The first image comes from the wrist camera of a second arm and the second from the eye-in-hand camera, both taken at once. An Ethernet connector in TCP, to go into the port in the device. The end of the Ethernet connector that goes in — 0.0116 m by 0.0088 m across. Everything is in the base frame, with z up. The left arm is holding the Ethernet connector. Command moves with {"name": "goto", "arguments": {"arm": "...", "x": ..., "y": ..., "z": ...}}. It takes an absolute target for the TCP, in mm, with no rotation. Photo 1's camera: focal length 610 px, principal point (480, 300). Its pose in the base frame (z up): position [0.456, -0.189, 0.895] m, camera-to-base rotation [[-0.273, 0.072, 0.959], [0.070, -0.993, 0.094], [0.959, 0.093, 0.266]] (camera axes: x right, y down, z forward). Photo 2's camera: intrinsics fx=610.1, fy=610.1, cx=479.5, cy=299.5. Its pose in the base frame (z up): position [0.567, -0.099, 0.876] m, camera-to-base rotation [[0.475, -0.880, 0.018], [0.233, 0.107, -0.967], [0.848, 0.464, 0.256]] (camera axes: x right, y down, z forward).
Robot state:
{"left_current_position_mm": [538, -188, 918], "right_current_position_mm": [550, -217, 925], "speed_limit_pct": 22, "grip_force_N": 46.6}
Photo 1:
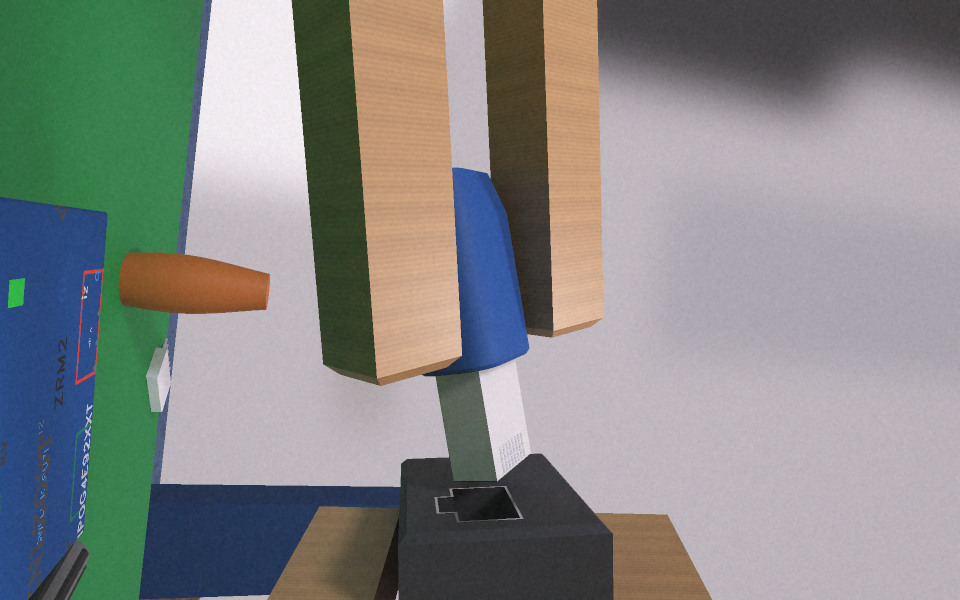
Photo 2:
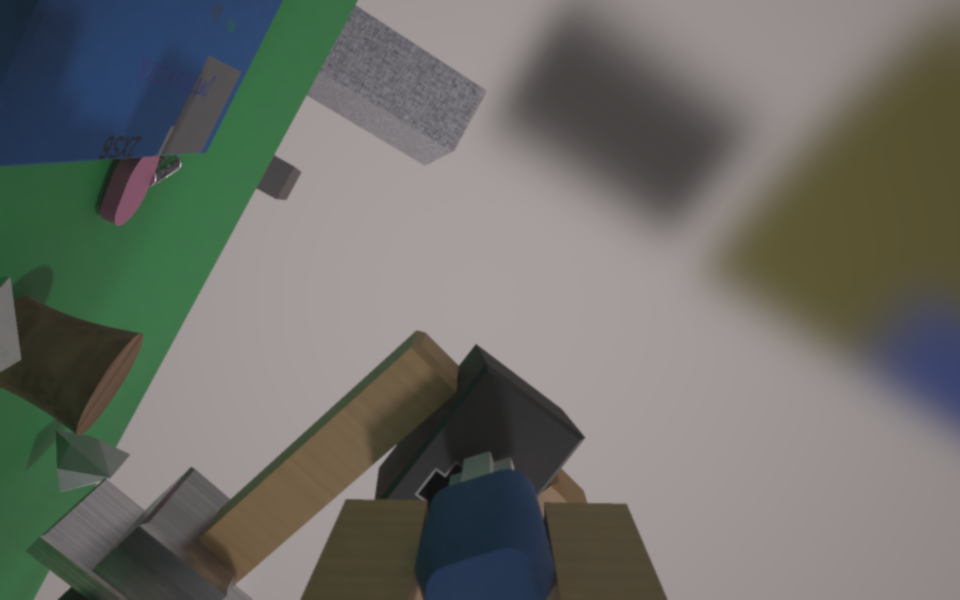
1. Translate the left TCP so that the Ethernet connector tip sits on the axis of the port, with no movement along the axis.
{"name": "goto", "arguments": {"arm": "left", "x": 531, "y": -189, "z": 915}}
